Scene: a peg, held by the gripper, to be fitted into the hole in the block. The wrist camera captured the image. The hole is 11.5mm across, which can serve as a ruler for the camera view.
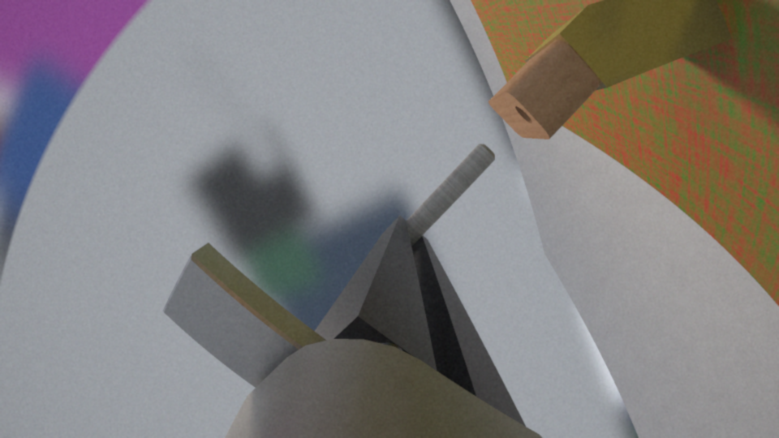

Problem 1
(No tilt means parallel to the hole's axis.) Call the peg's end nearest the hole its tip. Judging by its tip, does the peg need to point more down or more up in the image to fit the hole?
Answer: down
